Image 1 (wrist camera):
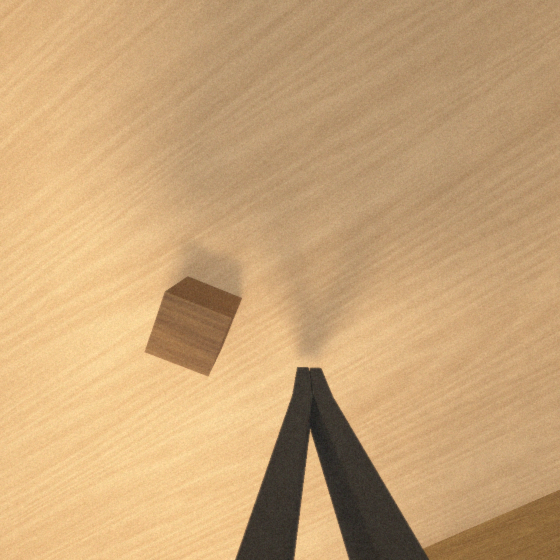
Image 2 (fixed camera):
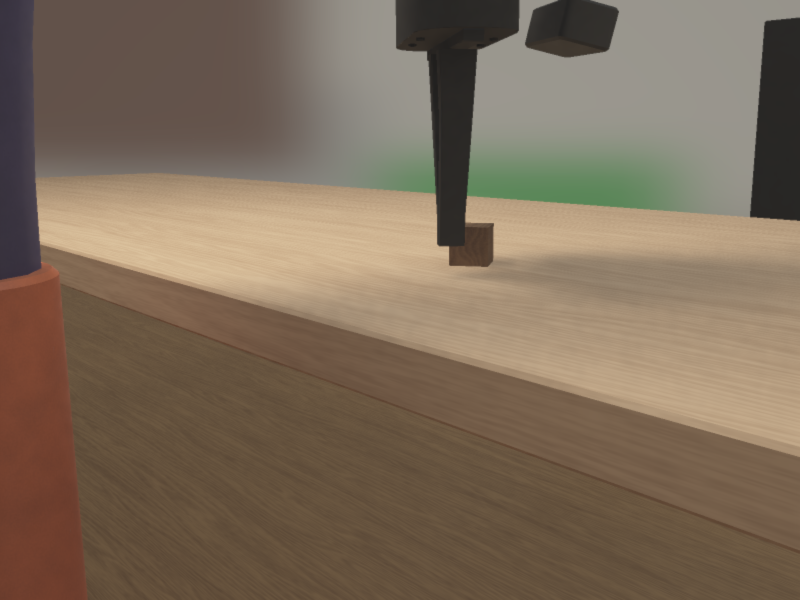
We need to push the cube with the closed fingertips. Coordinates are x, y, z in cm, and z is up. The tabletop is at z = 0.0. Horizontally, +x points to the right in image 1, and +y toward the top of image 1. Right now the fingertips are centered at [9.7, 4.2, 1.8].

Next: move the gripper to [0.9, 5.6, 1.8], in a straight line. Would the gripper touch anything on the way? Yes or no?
Yes
